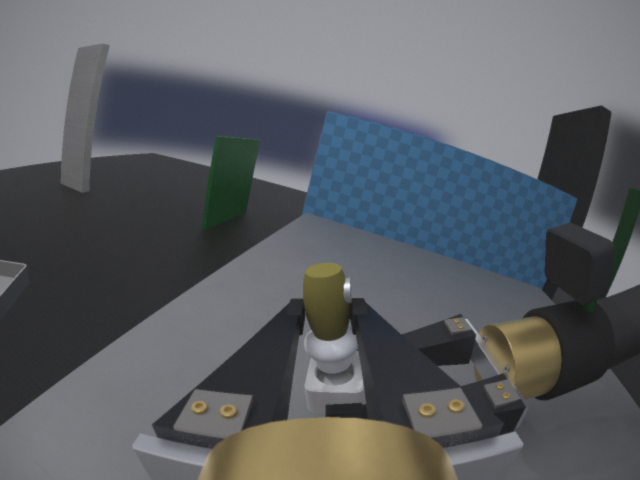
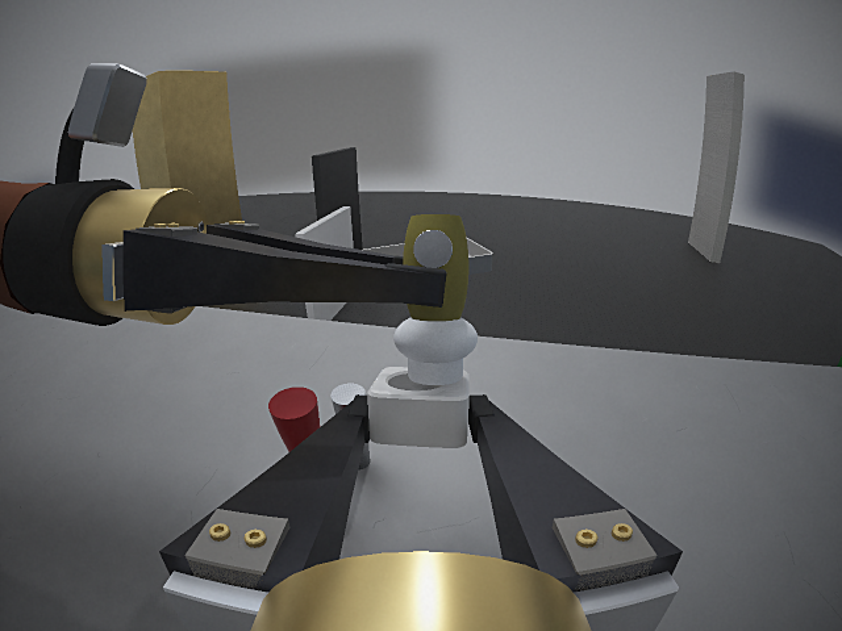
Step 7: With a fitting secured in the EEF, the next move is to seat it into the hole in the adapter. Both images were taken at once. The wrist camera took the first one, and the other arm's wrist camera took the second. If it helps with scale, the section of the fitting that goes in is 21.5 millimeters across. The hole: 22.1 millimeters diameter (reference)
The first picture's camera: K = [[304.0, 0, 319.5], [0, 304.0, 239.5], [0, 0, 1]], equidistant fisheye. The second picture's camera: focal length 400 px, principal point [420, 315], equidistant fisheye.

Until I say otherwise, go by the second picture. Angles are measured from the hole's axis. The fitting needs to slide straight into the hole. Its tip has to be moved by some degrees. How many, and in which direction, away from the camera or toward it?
3 degrees, away from the camera.
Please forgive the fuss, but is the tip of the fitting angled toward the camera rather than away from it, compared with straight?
Yes
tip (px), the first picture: [333, 362]
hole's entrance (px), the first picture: [335, 371]
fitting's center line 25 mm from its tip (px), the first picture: [330, 329]
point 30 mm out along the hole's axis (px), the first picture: [333, 330]
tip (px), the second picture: [435, 377]
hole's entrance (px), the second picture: [416, 379]
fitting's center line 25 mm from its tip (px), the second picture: [435, 314]
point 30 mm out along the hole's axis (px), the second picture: [415, 303]
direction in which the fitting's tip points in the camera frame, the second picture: [0.00, 0.99, 0.14]
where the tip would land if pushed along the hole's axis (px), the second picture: [435, 379]
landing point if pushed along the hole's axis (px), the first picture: [333, 363]
